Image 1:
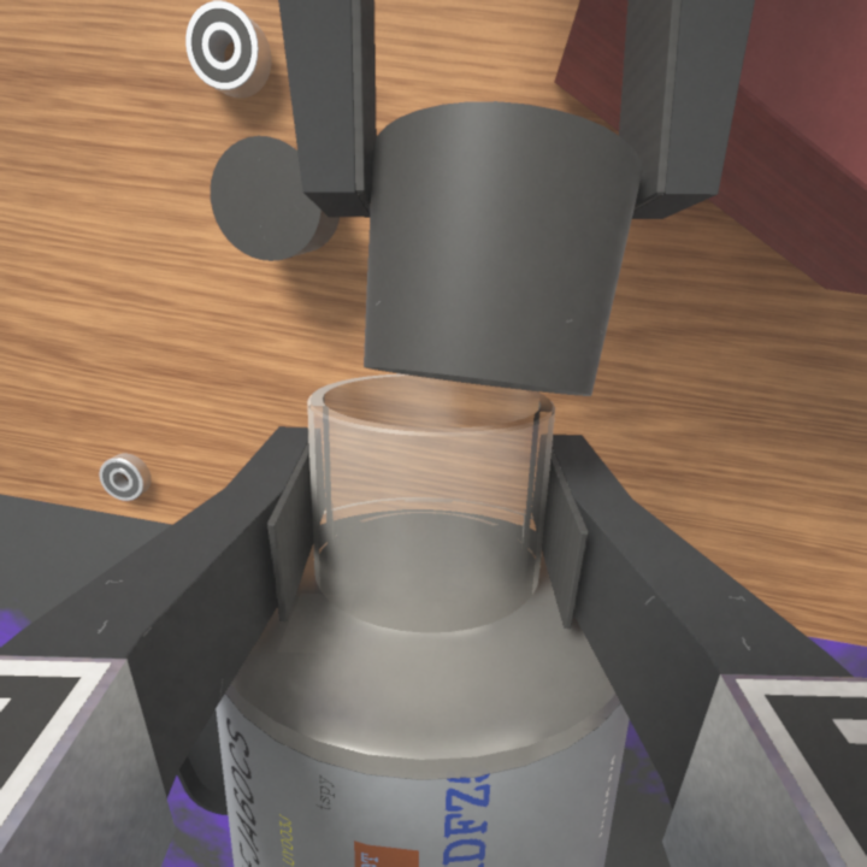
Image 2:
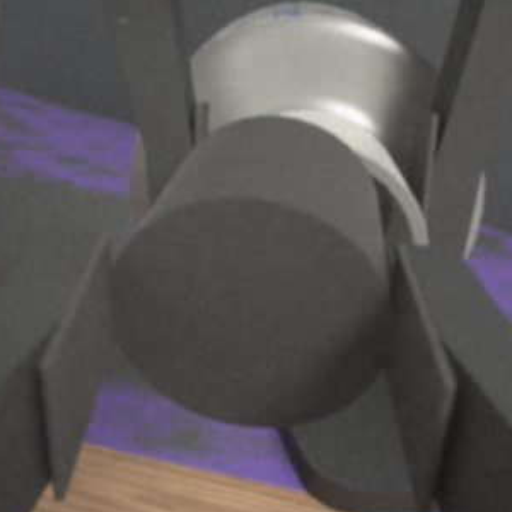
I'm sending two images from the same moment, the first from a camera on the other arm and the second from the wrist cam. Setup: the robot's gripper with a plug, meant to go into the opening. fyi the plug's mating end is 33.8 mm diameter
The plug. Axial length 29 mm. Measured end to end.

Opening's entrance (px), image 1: (431, 396)
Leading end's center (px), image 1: (476, 381)
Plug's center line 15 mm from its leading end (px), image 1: (490, 274)
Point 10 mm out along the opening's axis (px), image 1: (433, 333)
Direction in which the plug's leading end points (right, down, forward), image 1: [-0.13, 0.99, 0.08]
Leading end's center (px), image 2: (274, 211)
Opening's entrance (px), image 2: (309, 259)
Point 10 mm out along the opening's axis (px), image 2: (311, 282)
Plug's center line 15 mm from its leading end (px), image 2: (261, 264)
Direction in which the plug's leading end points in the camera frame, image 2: [0.16, -0.56, 0.82]
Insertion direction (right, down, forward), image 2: [0.05, -0.36, 0.93]
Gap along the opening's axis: 4.6 mm
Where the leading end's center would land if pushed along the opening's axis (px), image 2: (274, 203)
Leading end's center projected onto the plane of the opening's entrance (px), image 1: (474, 413)
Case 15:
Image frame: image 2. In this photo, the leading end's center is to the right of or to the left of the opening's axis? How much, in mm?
Left, 5.2 mm
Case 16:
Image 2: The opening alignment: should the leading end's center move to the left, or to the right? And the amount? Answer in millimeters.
Right, 5.2 mm
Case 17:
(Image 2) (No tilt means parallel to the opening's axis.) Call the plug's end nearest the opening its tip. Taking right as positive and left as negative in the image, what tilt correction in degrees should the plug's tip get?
-7°
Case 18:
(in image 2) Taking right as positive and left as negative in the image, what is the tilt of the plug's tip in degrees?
7°
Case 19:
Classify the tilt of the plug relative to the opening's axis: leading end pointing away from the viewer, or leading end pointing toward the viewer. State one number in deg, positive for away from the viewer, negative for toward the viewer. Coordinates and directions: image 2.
-12
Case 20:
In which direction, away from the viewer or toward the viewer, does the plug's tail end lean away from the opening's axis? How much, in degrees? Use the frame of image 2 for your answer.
Away, 12°
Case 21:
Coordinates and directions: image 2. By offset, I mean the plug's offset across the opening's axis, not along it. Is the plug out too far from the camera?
No
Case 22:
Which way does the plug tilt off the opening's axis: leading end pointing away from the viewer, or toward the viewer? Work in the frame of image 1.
Toward
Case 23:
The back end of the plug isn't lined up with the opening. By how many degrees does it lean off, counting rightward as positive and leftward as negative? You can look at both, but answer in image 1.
+5°
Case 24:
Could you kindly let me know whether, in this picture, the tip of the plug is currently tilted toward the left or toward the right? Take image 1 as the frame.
The tip is tilted toward the left.
